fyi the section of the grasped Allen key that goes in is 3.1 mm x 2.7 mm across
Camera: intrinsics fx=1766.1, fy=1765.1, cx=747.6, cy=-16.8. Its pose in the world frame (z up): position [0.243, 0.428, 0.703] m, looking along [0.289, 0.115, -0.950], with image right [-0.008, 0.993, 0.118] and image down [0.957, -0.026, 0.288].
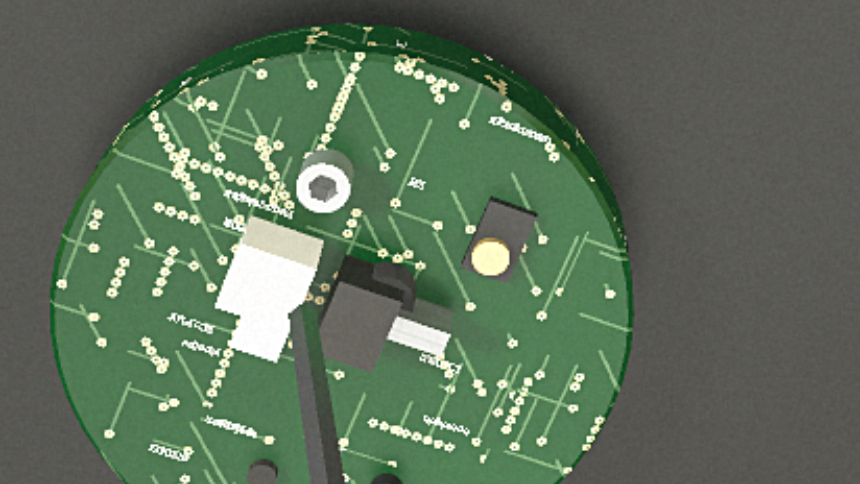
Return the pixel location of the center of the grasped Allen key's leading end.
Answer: (302, 317)
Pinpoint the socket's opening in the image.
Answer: (323, 188)
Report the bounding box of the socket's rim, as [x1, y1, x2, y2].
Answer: [308, 174, 337, 202]
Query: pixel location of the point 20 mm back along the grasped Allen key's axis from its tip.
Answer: (316, 406)
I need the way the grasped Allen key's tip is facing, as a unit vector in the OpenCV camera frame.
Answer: [-0.30, -0.22, 0.93]
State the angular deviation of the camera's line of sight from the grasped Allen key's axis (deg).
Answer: 24
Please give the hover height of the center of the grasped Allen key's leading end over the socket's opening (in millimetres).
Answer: 31.3
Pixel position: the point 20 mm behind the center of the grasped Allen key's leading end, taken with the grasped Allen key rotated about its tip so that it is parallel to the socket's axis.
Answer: (275, 421)
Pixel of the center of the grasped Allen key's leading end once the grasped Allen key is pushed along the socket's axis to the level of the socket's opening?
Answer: (335, 193)
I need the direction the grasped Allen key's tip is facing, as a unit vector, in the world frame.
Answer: [0.06, -0.18, -0.98]
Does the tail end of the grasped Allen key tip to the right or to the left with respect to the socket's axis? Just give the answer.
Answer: right
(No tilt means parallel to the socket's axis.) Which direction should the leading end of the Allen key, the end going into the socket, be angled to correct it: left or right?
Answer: right
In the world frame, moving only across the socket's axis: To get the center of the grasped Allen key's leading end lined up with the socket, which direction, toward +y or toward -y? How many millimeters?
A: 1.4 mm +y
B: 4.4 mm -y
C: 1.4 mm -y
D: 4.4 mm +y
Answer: C
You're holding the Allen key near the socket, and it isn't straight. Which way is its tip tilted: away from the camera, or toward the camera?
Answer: away
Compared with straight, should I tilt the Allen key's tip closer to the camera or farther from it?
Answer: Closer to the camera.
